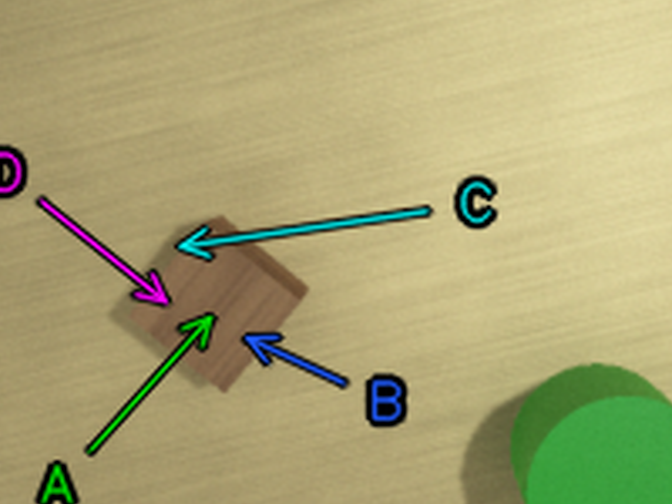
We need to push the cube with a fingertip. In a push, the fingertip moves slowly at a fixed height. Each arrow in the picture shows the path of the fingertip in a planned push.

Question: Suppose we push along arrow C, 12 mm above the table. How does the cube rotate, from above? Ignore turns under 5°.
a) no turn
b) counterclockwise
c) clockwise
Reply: b
